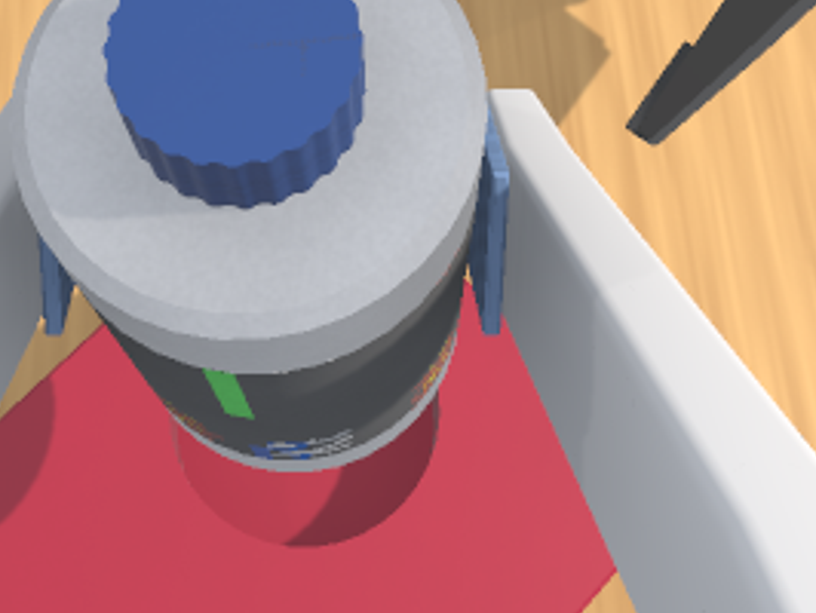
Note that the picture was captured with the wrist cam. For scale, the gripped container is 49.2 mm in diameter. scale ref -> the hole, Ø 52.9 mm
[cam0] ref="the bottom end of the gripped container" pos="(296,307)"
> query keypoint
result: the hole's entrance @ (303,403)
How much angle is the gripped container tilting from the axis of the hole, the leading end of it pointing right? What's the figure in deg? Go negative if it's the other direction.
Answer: 2
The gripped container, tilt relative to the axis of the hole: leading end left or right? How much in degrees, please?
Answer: 2 degrees right
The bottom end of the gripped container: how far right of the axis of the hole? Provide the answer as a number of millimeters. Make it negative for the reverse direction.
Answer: 0.0
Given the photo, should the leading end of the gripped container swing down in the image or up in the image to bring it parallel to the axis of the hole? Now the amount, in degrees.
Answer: 0 degrees
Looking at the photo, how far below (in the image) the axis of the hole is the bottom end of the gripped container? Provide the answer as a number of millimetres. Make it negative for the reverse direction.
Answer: -0.9
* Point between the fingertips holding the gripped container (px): (274,164)
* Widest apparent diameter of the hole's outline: 276 px
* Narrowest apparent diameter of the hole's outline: 269 px
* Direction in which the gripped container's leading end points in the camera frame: [0.07, 0.45, 0.89]
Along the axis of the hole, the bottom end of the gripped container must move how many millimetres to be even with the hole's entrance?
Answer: Hard to tell from nearly end-on: probably 45 to 76 mm. A side view would help.
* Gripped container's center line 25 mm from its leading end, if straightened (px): (293,259)
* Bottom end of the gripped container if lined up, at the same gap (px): (296,313)
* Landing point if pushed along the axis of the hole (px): (303,398)
